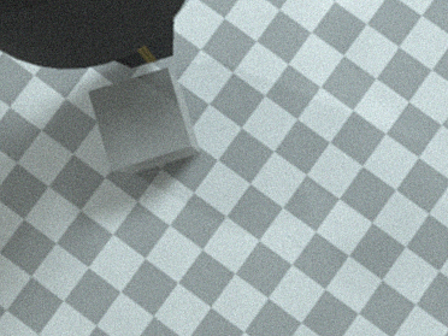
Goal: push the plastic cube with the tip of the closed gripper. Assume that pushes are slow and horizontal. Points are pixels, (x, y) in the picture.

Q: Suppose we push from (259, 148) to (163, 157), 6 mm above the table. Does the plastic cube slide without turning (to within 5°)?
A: No.
